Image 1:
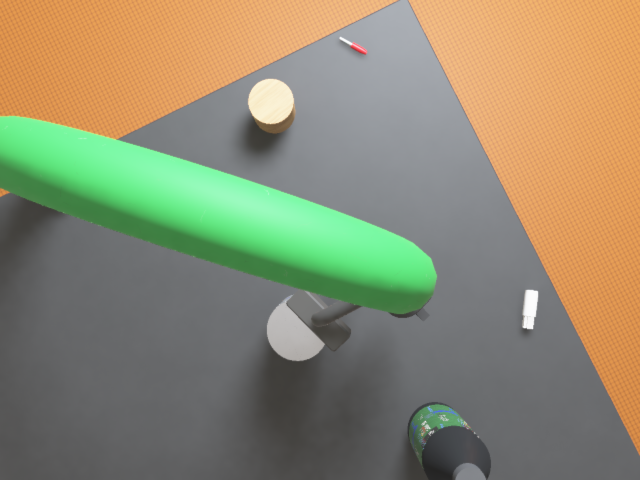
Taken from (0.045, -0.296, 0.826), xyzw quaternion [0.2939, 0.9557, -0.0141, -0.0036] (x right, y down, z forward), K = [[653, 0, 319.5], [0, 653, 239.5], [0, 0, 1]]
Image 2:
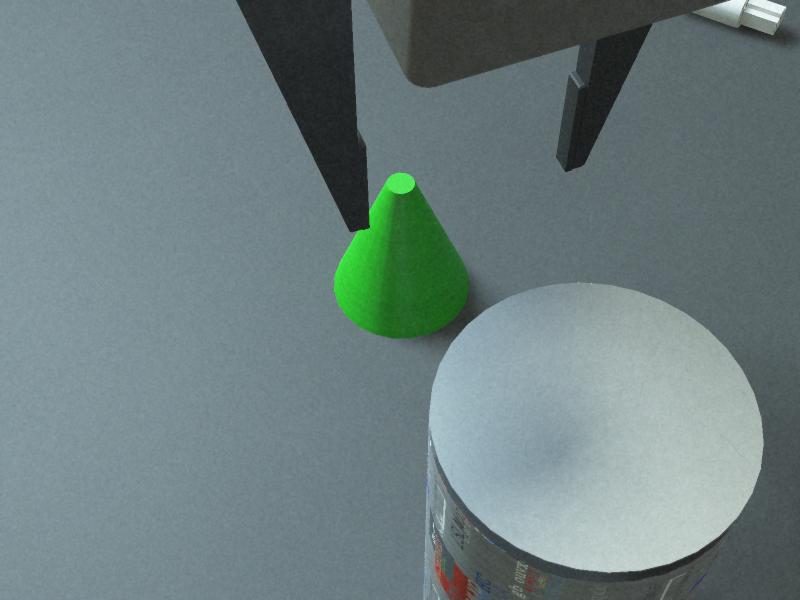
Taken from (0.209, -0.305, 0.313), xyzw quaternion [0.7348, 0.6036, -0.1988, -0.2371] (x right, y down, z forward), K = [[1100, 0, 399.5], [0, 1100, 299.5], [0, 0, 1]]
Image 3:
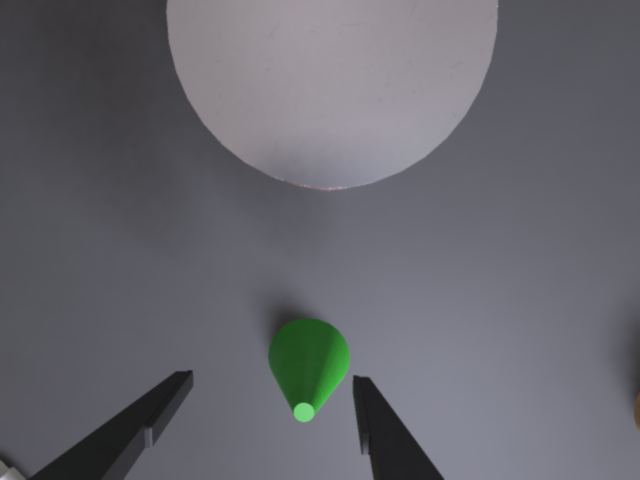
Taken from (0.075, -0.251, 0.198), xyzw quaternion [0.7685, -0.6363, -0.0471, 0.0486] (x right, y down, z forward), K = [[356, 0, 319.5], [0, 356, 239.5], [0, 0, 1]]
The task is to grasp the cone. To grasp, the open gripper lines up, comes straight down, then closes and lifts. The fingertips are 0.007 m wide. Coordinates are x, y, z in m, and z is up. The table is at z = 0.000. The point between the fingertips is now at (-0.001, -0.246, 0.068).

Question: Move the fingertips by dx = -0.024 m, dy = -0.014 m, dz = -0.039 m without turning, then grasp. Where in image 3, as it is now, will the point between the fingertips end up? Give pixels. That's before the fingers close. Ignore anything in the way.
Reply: (302, 388)

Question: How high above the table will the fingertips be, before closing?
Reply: 0.030 m

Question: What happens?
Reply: It's held firmly, and lifts cleanly.

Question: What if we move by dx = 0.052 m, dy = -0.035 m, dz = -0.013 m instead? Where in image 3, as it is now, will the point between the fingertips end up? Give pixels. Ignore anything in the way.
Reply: (383, 260)

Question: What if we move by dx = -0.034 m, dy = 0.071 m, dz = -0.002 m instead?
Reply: (87, 424)

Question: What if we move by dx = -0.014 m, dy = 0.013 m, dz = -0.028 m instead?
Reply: (248, 370)
